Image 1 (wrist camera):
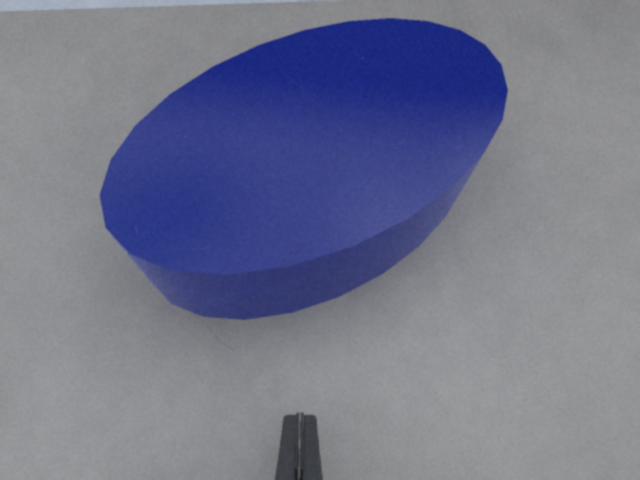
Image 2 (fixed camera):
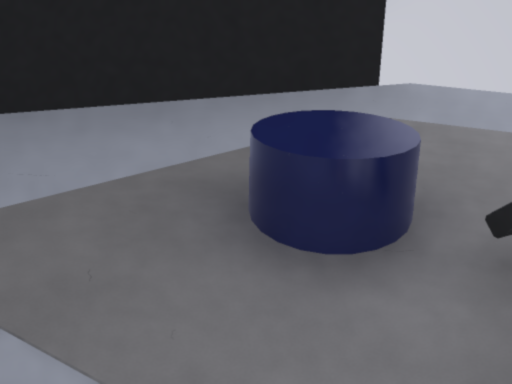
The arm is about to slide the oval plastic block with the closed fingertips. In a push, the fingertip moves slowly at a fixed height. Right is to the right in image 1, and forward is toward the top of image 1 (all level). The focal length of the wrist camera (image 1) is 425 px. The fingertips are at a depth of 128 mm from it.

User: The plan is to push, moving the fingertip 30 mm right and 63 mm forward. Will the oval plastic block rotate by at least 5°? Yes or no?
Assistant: Yes
